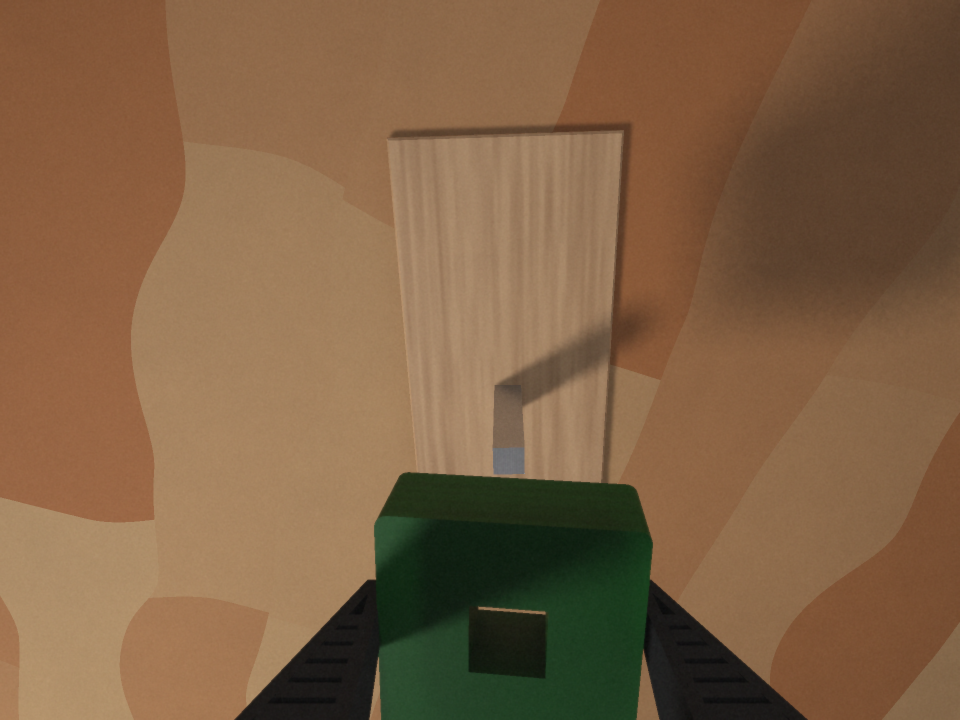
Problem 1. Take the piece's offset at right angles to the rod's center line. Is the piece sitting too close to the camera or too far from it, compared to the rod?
Too far

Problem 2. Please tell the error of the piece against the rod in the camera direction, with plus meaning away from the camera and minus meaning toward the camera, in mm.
+3 mm

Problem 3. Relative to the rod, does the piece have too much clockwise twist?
Yes.

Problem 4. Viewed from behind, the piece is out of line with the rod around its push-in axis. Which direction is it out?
Clockwise

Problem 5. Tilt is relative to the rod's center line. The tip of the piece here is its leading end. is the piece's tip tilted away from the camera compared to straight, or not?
yes

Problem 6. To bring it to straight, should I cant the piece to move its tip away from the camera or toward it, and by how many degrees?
Tip toward the camera, 10°

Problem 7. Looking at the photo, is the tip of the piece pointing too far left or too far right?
It's pointing too far right.
